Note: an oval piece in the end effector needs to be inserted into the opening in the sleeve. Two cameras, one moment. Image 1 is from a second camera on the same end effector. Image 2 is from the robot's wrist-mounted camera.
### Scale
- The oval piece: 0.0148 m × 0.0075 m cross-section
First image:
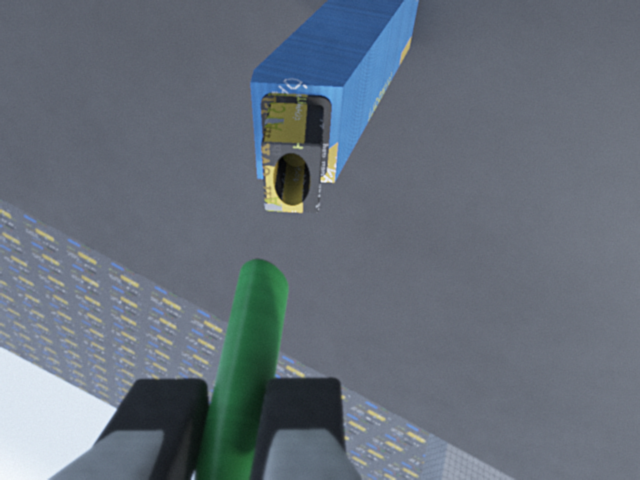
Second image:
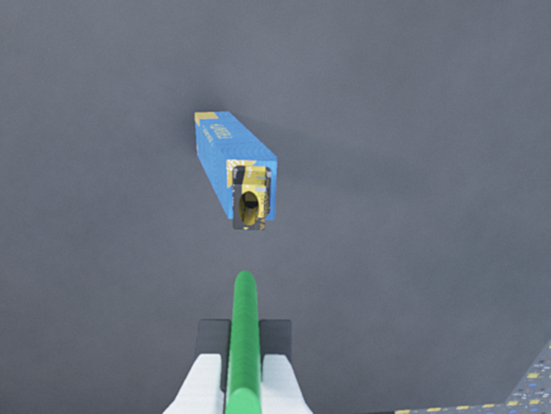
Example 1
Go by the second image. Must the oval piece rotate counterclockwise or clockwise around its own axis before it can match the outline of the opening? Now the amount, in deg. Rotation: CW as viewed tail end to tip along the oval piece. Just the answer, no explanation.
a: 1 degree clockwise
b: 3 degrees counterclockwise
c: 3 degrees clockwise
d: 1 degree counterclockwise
c
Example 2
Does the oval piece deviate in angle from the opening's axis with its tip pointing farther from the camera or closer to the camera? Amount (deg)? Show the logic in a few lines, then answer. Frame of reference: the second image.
If it were straight, the oval piece would be seen about 38° from end-on
It's seen about 28° from end-on
Its tail end leans 38 - 28 = 10° closer to the camera, so its tip points farther from the camera
Answer: farther, 10 degrees
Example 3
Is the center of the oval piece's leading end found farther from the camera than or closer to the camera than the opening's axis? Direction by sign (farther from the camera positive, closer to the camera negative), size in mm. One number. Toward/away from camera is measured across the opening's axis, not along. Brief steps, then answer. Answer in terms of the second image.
The second image: tip at (245,289), opening at (248,208)
The first image: tip at (265,281), opening at (291,180)
Let g be the gap along the axis, d the offset away from the second image's camera, and s the offset to the right in the second image
s ≈ 2.9 mm
In the second image it looks 27.7 mm out along the axis: 0.44 g + 0.9 d - 0.02 s = 27.7
In the first image it looks 16.1 mm out along the axis: 0.64 g - 0.77 d - 0.03 s = 16.1
Solving: g = 39.3 mm, d = 11.6 mm
Answer: 11.6
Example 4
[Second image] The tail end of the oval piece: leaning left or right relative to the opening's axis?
right
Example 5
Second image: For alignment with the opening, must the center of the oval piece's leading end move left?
yes
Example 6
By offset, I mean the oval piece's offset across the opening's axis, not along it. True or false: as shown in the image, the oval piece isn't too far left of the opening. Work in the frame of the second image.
True
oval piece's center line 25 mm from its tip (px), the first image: (232,455)
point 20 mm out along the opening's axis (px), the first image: (285,242)
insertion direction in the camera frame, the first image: [0.02, -0.73, 0.68]
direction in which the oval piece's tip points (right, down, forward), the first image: [0.10, -0.84, 0.54]
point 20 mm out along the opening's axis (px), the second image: (245,231)
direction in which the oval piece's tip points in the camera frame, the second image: [-0.07, -0.27, 0.96]
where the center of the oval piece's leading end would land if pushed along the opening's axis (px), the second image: (252,232)
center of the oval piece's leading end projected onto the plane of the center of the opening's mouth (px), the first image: (284,138)
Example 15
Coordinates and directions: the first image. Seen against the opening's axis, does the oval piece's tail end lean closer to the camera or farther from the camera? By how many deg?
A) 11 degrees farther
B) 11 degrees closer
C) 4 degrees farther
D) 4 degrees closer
A
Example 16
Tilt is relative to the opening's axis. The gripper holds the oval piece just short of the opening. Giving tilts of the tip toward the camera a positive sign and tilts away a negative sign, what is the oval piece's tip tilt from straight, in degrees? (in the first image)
+11°
